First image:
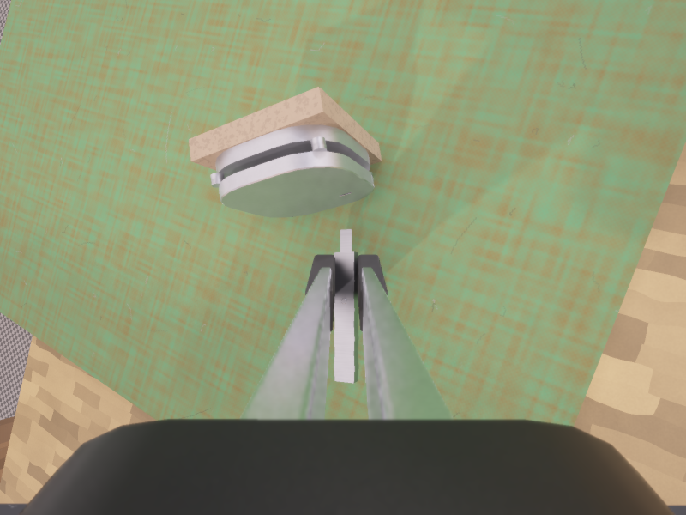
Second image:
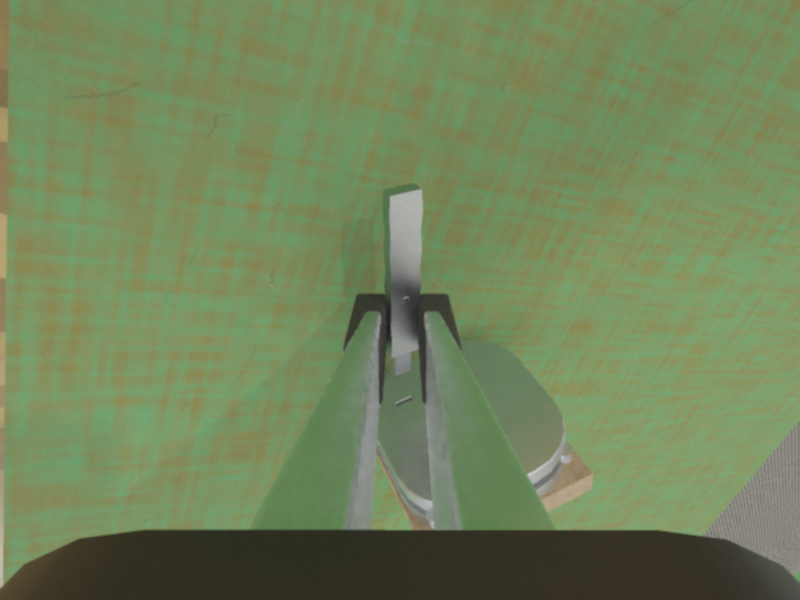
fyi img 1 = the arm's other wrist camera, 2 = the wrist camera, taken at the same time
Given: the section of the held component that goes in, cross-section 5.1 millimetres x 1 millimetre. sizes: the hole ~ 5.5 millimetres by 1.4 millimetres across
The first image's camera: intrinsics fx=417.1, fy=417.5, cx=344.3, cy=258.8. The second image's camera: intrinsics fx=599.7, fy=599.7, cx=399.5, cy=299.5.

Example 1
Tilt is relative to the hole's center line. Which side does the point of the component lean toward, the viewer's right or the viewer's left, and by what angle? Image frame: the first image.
The viewer's right, 9°
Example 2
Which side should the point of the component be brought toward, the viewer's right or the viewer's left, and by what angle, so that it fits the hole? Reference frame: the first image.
The viewer's left, 9°
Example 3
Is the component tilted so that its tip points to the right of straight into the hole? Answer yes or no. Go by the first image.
yes
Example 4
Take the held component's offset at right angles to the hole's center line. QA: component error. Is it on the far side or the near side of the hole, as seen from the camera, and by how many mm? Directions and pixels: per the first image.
Near side, 1.3 mm
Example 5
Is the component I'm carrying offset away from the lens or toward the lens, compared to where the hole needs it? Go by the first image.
It's offset toward the lens.
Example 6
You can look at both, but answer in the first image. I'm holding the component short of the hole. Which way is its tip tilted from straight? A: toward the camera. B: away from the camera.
A
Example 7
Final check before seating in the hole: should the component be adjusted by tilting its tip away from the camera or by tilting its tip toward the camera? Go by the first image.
It should be adjusted by tilting its tip 3° away from the camera.
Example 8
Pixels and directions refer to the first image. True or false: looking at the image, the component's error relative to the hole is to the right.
False
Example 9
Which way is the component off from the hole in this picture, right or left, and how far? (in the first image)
Left, 2.0 mm
